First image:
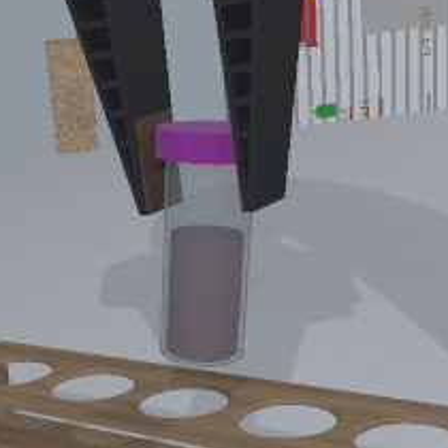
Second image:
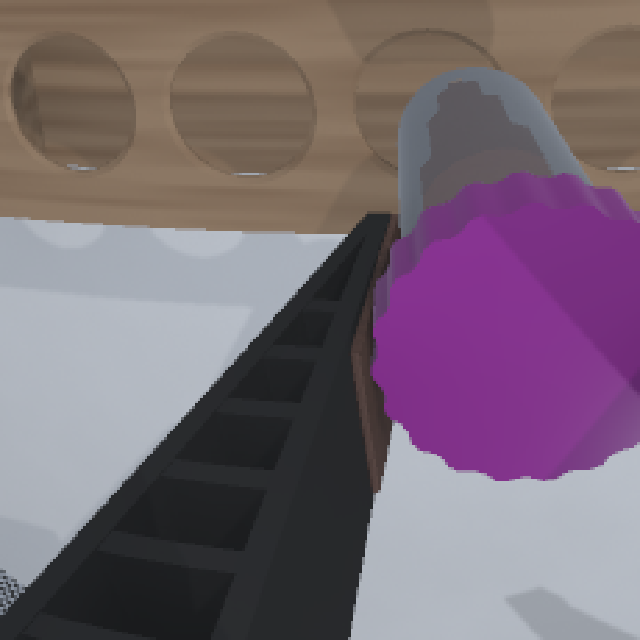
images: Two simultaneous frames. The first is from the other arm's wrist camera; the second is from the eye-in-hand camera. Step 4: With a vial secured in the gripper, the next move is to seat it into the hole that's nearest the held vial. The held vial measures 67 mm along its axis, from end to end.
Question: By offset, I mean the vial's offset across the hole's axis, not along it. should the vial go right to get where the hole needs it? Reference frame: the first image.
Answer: no
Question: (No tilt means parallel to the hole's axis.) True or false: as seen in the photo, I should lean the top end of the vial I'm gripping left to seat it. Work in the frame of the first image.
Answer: True
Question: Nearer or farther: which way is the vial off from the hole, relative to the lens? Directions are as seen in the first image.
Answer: Nearer
